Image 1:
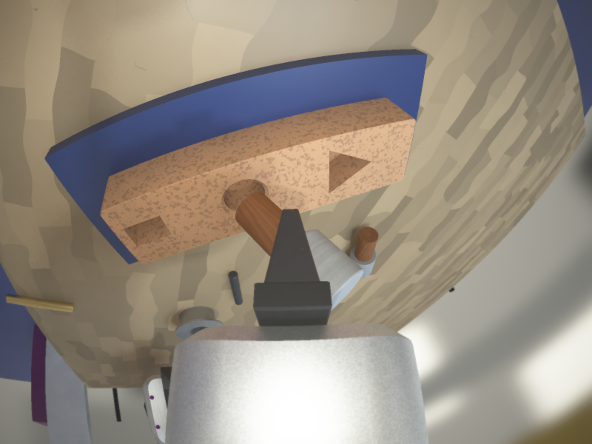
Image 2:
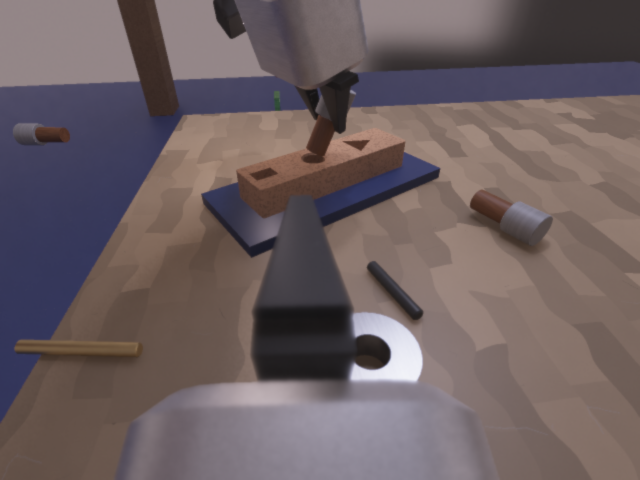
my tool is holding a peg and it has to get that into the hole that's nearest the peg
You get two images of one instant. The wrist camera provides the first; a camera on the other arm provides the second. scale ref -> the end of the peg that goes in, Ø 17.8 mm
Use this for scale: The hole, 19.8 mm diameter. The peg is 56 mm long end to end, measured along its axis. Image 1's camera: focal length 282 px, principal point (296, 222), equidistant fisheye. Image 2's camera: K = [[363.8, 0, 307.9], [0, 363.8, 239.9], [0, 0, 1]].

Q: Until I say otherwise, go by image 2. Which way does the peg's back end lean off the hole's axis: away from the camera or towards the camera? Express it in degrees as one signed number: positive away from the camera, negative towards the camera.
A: 8
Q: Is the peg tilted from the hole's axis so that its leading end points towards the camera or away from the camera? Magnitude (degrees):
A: towards, 8°
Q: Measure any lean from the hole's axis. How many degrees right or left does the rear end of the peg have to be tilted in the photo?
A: 23° left.
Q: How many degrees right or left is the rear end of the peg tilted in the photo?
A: 23° right.
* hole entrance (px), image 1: (245, 198)
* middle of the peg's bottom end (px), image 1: (251, 208)
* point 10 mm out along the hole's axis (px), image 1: (250, 213)
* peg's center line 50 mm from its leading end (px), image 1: (331, 285)
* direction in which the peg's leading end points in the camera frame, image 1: [-0.68, -0.61, 0.41]
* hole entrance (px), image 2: (314, 157)
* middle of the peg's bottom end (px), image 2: (315, 151)
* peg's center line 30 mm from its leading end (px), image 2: (329, 117)
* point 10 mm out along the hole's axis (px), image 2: (313, 147)
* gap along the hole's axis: 6.3 mm
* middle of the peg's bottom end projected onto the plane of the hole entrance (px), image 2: (315, 157)
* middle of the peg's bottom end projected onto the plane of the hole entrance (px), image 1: (248, 199)
